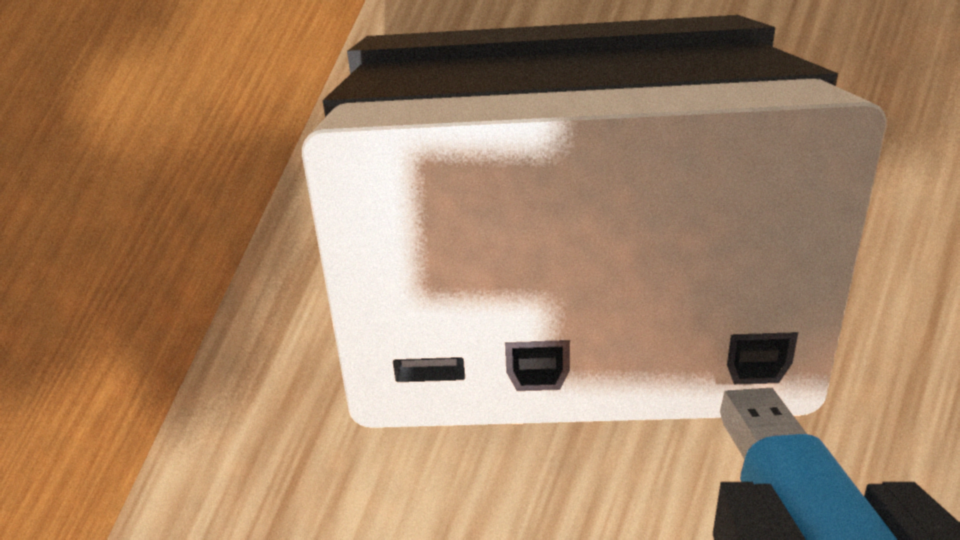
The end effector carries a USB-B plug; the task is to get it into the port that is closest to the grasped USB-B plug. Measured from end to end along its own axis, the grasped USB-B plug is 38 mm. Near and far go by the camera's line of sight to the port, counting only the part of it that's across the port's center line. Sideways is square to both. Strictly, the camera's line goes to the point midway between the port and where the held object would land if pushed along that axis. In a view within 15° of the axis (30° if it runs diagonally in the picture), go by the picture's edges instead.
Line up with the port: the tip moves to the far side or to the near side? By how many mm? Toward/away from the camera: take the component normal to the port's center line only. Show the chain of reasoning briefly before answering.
Tip at (743, 405), port at (760, 359)
Gap along the axis ≈ 7.8 mm
Pushed straight in, it lands at (728, 376)
Its miss has a component of 2.8 px to the far side
Scale that way ≈ 4.68 px/mm
Offset = 2.8 / 4.68 = 0.6 mm
Answer: Near side, 0.6 mm
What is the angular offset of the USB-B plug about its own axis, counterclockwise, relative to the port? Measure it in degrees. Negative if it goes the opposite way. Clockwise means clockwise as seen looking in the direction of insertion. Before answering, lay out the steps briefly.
Across its tip, its midline runs from (719, 406) to (766, 403)
Matched to the port, that would run from (719, 408) to (767, 402)
So it's rolled about 3° clockwise
Answer: -3
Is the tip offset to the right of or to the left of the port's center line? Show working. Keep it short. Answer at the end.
Tip at (743, 405), port at (760, 359)
Gap along the axis ≈ 7.8 mm
Pushed straight in, it lands at (728, 376)
Its miss has a component of 36.7 px left
Scale that way ≈ 6.05 px/mm
Offset = 36.7 / 6.05 = 6.1 mm
Answer: Left
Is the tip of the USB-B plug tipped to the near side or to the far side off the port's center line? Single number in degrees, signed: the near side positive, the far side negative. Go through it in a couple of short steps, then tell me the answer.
Tip at (743, 405)
20 mm back along its center line: (808, 503)
If it were straight, that would be at (792, 498)
The difference has a component of 11.4 px to the far side
At about 5.32 px/mm, that's 11.4 / 5.32 = 2.1 mm
Its back end leans asin(2.1 / 20) = 6° that way, so its tip points to the near side
Answer: +6
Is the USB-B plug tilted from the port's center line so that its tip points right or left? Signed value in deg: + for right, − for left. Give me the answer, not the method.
-4
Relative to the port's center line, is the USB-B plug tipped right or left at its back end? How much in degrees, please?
Right, 4°
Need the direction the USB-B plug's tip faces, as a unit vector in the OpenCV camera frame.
[-0.10, -0.49, 0.87]
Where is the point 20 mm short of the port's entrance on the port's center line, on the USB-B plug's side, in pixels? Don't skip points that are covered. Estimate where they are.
(809, 438)
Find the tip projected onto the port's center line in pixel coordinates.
(777, 386)
